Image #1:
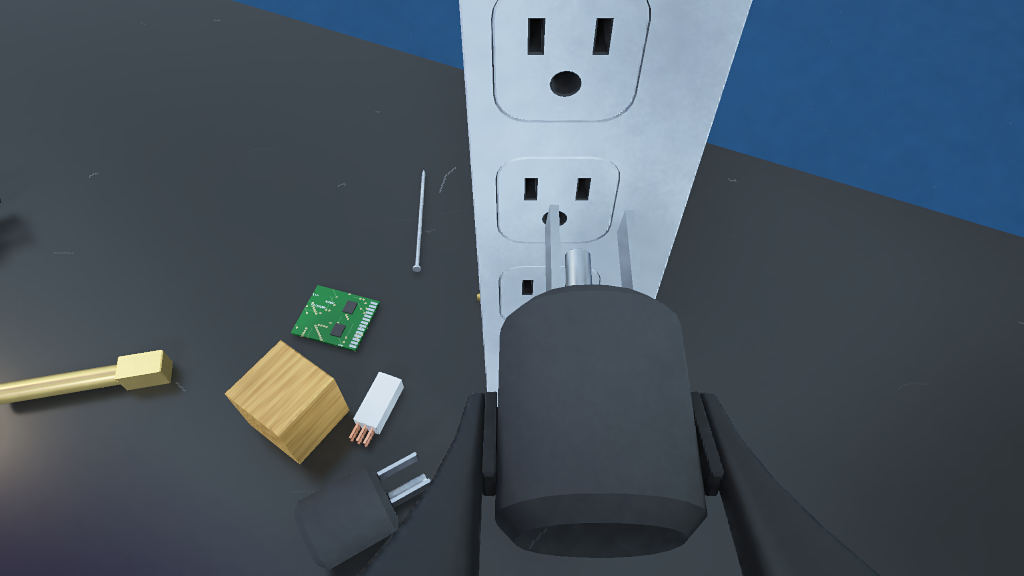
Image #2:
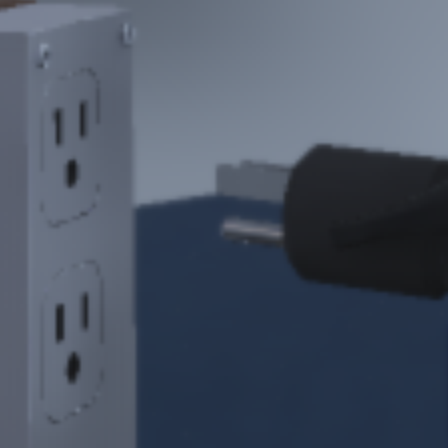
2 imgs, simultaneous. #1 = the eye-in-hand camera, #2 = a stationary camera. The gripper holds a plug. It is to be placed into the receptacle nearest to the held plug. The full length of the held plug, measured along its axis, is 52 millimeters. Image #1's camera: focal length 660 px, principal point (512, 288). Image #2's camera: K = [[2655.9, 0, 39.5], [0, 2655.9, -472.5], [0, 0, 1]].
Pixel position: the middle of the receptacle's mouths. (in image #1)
(567, 59)
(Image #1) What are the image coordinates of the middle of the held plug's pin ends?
(583, 235)
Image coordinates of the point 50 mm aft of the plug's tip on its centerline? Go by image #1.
(598, 528)
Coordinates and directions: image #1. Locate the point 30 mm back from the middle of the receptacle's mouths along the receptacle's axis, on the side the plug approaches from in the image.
(575, 169)
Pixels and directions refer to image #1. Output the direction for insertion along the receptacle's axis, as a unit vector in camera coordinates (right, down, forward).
[0.00, -0.83, 0.56]
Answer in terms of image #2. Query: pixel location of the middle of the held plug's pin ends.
(227, 200)
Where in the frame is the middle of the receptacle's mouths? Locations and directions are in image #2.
(71, 146)
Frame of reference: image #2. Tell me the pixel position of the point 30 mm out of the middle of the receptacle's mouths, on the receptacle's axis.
(195, 156)
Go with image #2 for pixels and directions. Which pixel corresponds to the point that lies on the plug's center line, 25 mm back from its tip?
(335, 214)
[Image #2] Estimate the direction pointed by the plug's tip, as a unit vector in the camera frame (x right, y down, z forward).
[-0.88, 0.00, 0.47]
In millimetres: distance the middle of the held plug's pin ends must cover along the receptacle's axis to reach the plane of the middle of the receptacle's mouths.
37 mm
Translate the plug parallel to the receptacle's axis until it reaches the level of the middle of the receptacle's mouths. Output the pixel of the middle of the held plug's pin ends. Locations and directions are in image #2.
(75, 188)
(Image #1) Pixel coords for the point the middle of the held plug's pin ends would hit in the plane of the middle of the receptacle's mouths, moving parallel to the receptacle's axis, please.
(572, 97)
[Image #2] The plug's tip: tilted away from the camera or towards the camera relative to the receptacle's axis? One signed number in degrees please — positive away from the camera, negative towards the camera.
0
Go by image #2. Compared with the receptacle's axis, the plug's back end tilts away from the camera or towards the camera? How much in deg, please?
0 deg
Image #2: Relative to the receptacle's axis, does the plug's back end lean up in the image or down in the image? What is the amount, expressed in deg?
down, 2 deg
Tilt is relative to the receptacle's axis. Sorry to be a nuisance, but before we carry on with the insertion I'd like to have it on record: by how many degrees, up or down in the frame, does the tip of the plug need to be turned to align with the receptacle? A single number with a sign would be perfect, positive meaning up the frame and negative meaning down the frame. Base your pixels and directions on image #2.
-2°
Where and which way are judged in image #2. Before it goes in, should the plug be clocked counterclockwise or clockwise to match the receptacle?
counterclockwise
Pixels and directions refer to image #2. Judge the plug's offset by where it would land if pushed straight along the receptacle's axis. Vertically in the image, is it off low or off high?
Low
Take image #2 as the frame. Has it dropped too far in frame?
Yes
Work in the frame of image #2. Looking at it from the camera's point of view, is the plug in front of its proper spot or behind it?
behind
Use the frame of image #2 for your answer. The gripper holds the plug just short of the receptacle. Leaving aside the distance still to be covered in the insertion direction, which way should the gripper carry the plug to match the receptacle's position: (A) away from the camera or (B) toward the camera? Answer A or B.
B
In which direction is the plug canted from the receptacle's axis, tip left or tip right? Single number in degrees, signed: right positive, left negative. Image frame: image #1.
+1
